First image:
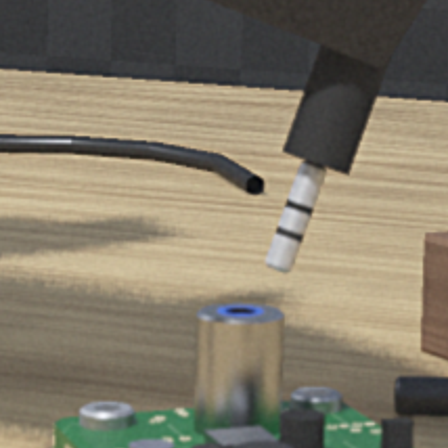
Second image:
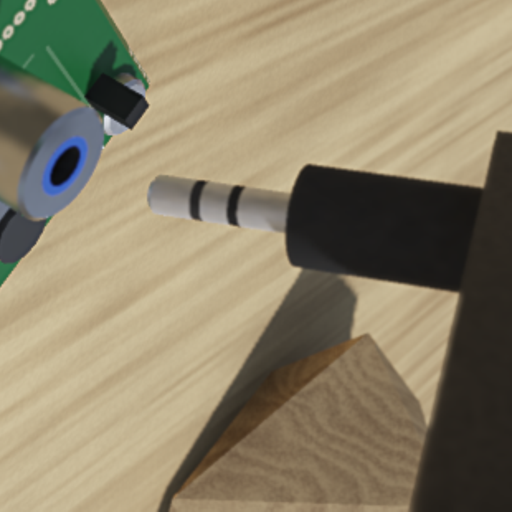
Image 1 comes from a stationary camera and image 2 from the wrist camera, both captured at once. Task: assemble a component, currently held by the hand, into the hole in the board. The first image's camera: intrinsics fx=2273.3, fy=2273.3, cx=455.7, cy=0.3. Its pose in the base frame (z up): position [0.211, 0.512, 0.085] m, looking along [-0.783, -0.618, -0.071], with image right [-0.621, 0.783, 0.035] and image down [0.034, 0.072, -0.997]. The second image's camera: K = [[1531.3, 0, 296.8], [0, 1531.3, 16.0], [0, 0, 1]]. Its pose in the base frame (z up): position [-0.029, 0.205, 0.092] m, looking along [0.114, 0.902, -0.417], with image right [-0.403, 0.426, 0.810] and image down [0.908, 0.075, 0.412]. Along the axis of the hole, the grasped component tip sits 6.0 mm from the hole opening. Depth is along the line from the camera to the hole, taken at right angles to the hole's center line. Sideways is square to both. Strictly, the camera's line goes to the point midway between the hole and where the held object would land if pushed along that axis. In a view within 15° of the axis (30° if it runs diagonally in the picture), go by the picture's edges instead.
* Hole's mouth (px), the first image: x=240, y=311
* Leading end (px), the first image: x=276, y=270
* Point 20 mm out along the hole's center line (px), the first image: x=245, y=153
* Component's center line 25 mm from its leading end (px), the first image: x=345, y=80
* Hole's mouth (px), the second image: x=64, y=165
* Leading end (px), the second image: x=152, y=193
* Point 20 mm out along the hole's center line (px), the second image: x=248, y=277
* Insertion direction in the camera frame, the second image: [-0.81, -0.41, 0.42]
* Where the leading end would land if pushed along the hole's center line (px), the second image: x=101, y=162
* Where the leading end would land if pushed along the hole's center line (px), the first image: x=275, y=318
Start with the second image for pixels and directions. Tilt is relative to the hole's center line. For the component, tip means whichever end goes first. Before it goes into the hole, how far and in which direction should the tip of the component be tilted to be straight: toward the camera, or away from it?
2° away from the camera
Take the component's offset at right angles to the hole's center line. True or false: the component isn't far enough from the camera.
False
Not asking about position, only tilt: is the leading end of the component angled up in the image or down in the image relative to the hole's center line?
Down
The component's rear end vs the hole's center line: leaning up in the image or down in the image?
Up
